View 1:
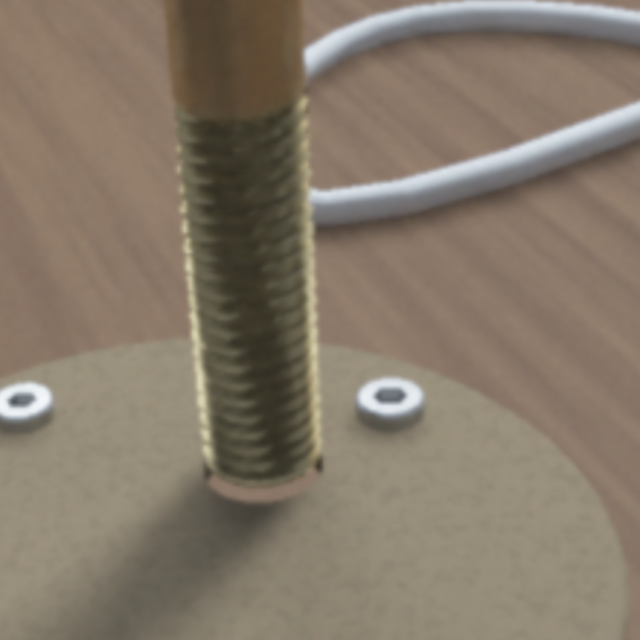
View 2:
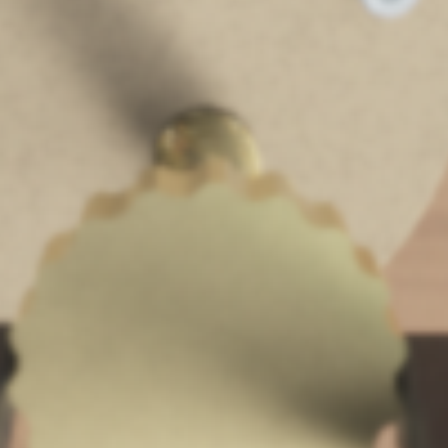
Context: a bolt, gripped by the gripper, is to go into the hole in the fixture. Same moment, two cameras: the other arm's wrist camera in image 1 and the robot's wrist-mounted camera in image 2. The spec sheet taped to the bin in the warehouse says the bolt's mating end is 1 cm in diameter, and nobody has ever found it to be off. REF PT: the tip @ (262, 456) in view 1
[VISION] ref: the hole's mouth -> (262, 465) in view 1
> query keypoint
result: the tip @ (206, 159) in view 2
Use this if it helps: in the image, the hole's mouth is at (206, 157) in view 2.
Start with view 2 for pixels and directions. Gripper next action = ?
It's lined up and straight, so guide it straight in.
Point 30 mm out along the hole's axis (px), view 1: (242, 142)
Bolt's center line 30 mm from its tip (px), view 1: (241, 129)
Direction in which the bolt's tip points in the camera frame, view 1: [0.15, 0.79, 0.59]
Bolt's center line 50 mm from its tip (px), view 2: (206, 312)
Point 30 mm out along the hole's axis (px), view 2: (206, 235)
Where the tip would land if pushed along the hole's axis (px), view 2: (206, 157)
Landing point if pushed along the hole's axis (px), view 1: (263, 465)
